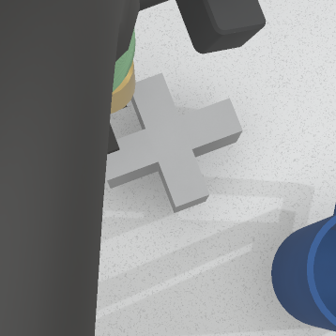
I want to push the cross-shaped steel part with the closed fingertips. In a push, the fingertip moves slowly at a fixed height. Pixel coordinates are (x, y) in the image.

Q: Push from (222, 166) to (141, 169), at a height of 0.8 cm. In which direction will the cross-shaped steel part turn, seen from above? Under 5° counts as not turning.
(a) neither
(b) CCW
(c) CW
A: c
